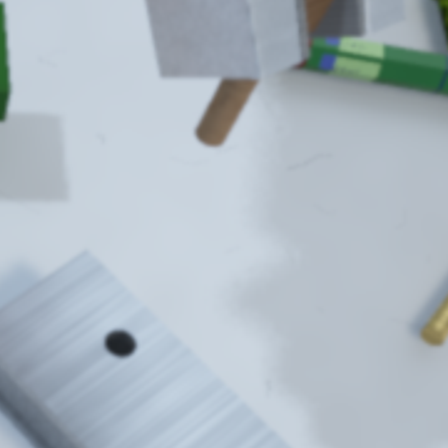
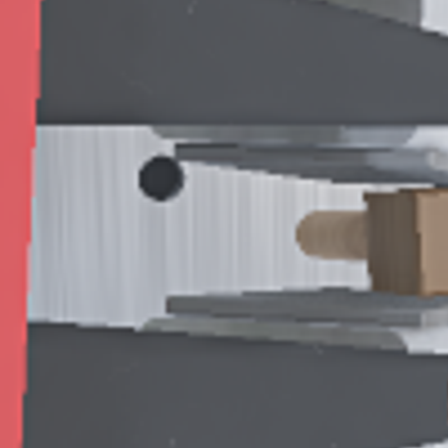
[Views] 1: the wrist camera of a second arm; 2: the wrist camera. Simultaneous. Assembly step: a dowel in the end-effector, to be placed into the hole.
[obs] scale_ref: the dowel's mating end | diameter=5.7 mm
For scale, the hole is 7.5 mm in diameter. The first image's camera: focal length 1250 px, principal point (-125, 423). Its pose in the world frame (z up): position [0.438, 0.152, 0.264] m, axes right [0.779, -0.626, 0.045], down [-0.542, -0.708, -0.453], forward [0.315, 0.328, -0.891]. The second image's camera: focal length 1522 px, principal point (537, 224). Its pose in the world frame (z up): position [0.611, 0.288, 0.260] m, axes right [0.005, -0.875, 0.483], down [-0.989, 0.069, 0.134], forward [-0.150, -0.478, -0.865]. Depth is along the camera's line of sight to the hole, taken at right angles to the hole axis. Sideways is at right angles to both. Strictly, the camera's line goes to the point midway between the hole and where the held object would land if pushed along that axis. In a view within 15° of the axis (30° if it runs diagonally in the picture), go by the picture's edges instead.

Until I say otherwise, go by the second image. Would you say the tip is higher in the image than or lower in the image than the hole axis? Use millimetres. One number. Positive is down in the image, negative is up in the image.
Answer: -0.7

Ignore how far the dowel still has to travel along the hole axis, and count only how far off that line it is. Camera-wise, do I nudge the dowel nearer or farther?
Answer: farther

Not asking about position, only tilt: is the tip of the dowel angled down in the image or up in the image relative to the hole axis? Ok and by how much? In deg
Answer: Down, 7 degrees

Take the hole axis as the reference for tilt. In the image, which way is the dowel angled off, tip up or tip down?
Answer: Tip down

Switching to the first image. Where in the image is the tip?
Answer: (210, 135)

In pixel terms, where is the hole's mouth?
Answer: (120, 343)

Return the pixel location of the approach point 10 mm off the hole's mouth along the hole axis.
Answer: (130, 320)

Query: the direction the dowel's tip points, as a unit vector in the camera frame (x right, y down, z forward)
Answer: [-0.15, 0.50, 0.85]

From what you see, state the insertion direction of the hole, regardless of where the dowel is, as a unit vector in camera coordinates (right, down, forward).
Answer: [-0.05, 0.45, 0.89]

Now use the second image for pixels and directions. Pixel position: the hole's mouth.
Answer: (161, 178)

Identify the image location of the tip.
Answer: (318, 234)

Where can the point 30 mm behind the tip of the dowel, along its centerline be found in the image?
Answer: (427, 239)

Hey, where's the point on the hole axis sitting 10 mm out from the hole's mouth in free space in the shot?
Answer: (179, 185)

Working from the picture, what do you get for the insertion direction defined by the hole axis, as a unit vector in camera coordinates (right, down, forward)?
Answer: [-0.48, -0.13, 0.87]

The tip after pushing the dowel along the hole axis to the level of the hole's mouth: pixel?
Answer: (158, 172)

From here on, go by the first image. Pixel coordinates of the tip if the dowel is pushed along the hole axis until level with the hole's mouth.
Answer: (122, 339)
